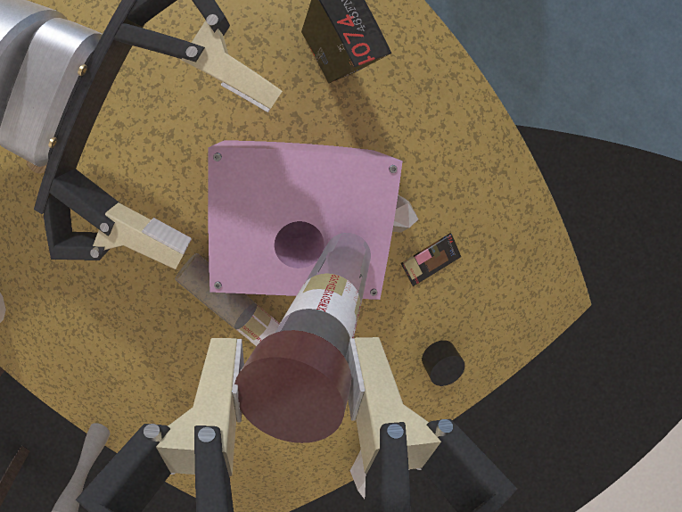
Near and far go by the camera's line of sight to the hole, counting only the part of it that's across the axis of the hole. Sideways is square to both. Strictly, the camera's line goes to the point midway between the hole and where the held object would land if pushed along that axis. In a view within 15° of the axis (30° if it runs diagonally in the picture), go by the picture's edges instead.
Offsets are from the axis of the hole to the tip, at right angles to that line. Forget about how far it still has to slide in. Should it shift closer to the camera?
Yes

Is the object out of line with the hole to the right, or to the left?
right

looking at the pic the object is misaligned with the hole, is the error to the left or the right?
to the right

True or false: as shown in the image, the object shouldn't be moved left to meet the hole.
False

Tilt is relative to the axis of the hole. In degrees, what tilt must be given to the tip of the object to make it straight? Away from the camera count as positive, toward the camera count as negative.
-7.5°

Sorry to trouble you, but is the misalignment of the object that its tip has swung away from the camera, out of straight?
Yes

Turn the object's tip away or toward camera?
toward

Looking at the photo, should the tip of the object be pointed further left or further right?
It should be pointed further left.

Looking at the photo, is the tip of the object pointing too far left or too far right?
It's pointing too far right.

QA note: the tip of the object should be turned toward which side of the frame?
Left
